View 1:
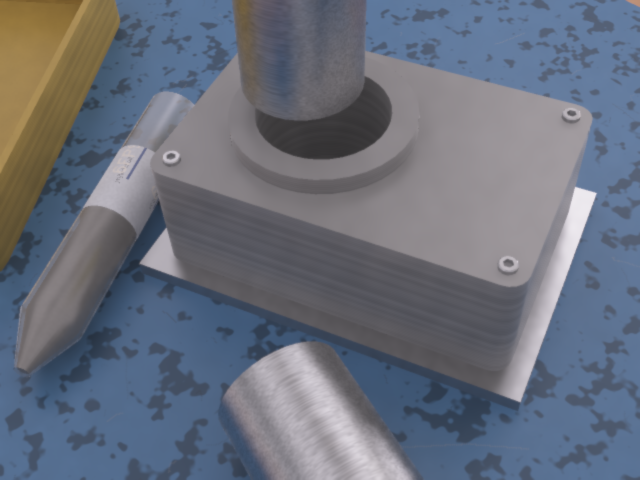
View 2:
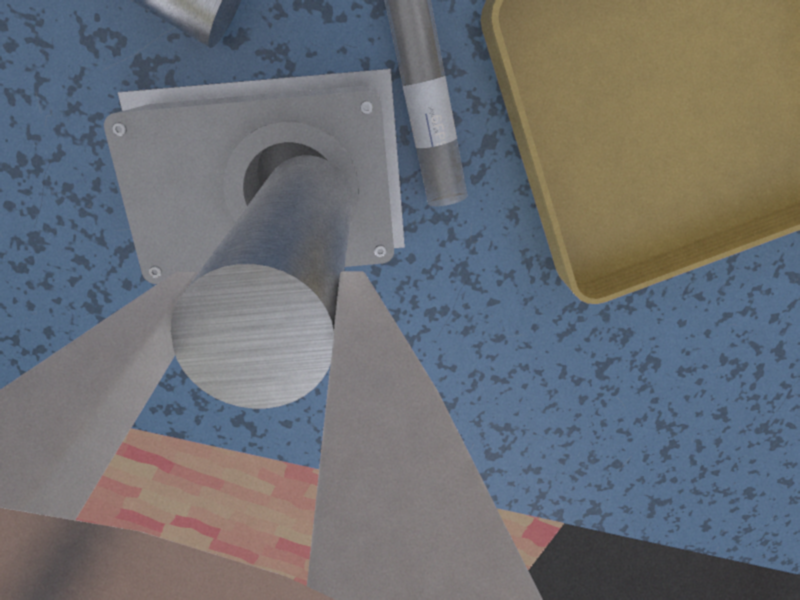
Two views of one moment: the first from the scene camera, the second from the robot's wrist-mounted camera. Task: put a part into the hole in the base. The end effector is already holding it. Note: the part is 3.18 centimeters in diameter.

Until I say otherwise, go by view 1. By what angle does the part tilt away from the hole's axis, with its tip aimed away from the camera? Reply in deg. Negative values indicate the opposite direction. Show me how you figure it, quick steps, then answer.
If it were straight, the part would be seen about 51° from end-on
It's seen about 51° from end-on
Its rear end leans 51 - 51 = 0°
Answer: 0
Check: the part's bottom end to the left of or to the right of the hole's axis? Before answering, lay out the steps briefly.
Tip at [302, 79], hole at [323, 111]
Gap along the axis ≈ 6.8 mm
Pushed straight in, it lands at [304, 99]
Its miss has a component of 18.5 px to the left
Scale that way ≈ 3.84 px/mm
Offset = 18.5 / 3.84 = 4.8 mm
Answer: Left
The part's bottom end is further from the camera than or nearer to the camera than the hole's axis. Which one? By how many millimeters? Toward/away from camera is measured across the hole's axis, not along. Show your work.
View 1: tip at [302, 79], hole at [323, 111]
View 2: tip at [308, 199], hole at [291, 191]
Let g be the gap along the axis, d the offset away from view 1's camera, and s the offset to the right in view 1
s ≈ -4.8 mm
In view 1 it looks 8.4 mm out along the axis: 0.75 g + 0.66 d + 0.01 s = 8.4
In view 2 it looks 6.7 mm across the axis (right is positive): 0.88 d - 0.48 s = 6.7
Solving: g = 6.9 mm, d = 5.0 mm
Answer: 5.0 mm further
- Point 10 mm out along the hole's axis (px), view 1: [321, 81]
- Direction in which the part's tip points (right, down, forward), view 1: [0.02, 0.65, 0.76]
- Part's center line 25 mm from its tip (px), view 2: [301, 219]
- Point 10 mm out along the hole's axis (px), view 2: [288, 197]
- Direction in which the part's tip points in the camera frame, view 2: [-0.04, -0.40, 0.92]
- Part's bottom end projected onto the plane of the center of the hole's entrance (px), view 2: [310, 195]
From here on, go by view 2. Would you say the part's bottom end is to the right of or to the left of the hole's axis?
Right
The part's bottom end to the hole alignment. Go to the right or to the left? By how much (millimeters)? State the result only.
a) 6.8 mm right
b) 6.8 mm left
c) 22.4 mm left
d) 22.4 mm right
b
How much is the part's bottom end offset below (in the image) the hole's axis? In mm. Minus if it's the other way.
1.7
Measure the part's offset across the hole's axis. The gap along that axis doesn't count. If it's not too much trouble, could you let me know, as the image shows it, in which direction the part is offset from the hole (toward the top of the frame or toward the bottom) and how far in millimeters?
Toward the bottom of the frame, 1.7 mm
